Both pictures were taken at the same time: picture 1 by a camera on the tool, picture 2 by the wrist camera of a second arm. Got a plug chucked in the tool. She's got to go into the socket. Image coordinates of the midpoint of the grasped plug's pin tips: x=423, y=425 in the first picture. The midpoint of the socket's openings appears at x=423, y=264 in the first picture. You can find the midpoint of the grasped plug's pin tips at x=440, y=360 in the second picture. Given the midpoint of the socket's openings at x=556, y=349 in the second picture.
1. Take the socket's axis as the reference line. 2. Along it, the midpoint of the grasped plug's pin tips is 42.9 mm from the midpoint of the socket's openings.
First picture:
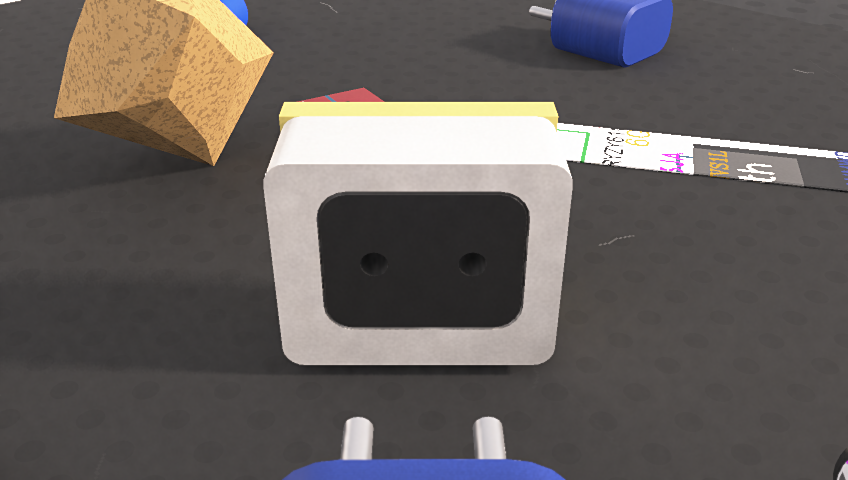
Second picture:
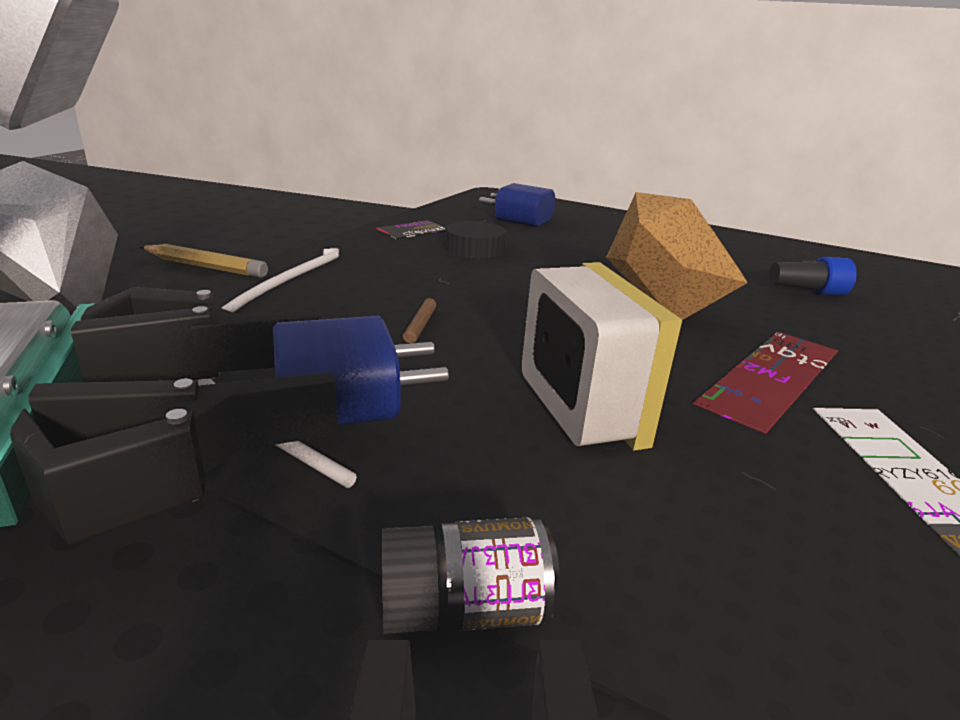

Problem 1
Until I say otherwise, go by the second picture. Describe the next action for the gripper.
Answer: It's lined up and straight, so slide it straight in.
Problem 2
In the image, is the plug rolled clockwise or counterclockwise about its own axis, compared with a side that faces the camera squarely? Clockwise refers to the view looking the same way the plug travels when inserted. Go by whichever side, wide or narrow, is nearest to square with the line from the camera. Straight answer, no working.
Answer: Clockwise
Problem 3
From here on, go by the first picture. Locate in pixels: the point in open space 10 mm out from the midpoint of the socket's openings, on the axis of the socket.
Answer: x=423, y=294
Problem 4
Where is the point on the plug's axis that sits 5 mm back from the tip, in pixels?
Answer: x=423, y=450
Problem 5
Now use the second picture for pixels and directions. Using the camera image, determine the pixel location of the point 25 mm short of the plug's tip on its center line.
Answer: x=366, y=367
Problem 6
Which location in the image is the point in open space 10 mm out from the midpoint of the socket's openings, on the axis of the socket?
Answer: x=530, y=352
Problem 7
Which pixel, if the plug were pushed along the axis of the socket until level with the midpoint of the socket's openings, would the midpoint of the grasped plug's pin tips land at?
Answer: x=556, y=349
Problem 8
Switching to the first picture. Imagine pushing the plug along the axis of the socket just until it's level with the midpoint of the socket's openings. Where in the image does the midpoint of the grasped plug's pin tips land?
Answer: x=423, y=264
